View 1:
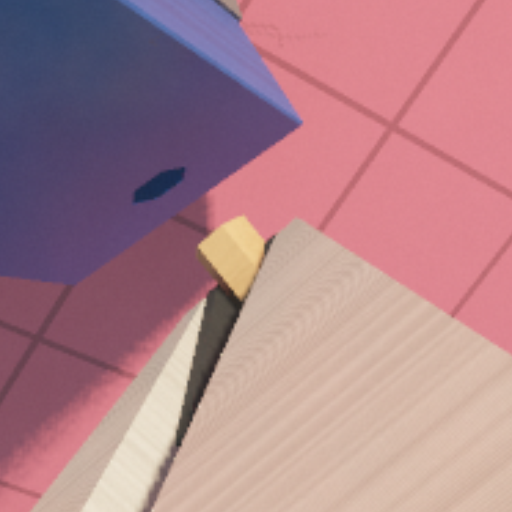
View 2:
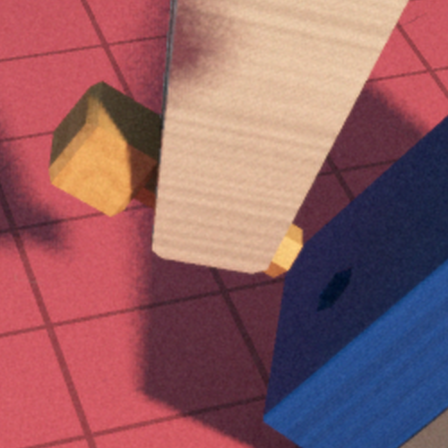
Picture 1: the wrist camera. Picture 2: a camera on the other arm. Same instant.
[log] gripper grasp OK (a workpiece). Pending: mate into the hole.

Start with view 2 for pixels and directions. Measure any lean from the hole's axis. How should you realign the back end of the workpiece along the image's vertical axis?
Tilt it up
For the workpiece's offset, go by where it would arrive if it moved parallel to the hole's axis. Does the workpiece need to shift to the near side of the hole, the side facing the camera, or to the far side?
far
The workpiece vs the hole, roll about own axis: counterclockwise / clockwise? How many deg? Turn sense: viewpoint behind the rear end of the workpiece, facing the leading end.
3 degrees counterclockwise
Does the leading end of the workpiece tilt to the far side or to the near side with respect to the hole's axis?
Far side
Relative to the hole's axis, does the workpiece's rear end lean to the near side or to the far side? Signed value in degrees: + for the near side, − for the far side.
3
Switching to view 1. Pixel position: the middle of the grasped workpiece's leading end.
(219, 236)
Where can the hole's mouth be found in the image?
(159, 185)
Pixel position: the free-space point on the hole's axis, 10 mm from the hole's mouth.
(205, 260)
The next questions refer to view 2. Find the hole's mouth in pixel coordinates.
(334, 289)
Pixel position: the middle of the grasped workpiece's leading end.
(287, 253)
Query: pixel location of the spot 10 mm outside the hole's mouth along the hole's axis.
(274, 244)
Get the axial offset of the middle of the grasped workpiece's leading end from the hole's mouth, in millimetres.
9.2
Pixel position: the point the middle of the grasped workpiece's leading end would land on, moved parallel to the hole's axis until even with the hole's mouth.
(343, 294)
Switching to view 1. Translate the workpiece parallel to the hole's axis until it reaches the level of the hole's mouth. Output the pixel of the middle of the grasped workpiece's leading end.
(175, 166)
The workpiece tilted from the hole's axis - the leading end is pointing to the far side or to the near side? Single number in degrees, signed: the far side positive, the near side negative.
-2
